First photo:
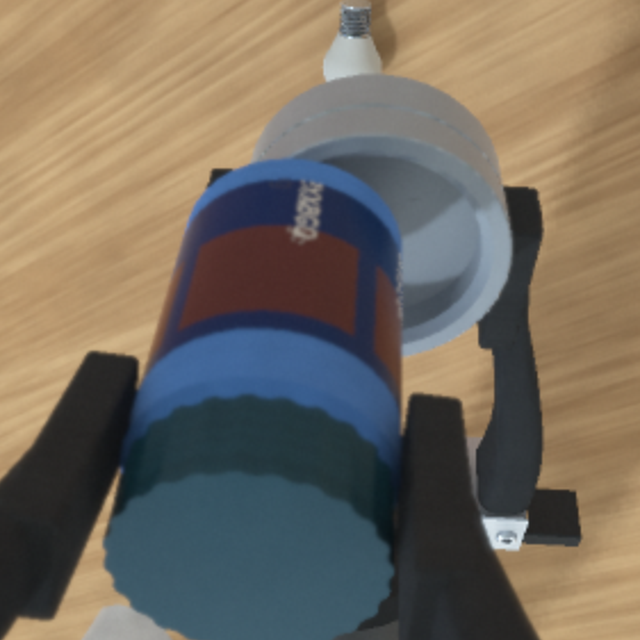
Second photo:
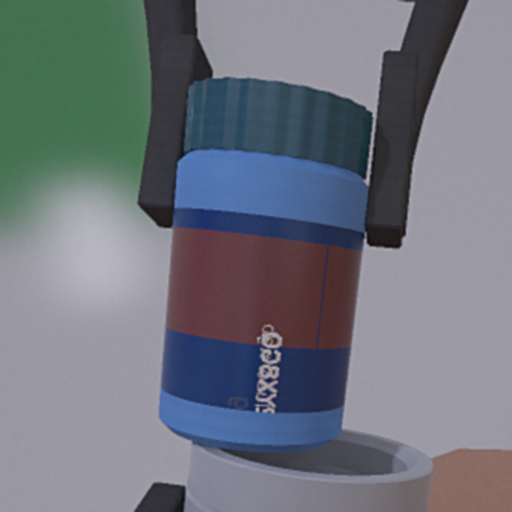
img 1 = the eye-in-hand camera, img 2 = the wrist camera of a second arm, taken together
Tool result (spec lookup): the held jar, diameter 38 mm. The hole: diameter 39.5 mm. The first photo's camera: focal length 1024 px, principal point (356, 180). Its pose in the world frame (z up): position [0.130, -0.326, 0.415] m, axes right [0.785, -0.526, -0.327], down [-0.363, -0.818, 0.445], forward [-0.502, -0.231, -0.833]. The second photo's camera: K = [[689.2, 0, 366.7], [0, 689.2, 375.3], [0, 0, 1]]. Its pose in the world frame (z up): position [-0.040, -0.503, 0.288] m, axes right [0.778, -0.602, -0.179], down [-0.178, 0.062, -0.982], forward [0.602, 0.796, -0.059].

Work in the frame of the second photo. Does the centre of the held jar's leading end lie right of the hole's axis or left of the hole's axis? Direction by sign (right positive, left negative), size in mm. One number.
-13.7
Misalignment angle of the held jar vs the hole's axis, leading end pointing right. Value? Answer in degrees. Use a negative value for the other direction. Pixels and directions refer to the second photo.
+1
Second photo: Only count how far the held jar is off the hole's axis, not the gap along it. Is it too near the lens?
No
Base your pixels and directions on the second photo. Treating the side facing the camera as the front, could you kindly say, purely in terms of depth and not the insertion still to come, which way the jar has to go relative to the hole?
Toward the front
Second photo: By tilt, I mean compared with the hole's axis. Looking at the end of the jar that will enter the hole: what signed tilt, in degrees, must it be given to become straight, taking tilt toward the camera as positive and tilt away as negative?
2°
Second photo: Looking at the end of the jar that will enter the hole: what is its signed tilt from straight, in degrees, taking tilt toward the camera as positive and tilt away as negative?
-2°
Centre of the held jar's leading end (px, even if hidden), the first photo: (294, 242)
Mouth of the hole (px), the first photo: (372, 255)
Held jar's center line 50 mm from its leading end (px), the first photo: (262, 466)
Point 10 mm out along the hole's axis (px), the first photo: (372, 289)
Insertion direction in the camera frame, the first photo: [0.03, -0.53, 0.85]
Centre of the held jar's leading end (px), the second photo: (251, 429)
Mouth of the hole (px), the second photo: (315, 446)
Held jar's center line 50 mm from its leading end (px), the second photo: (274, 188)
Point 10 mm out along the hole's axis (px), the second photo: (320, 399)
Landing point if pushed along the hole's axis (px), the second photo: (250, 435)
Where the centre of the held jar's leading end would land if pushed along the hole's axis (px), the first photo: (295, 238)
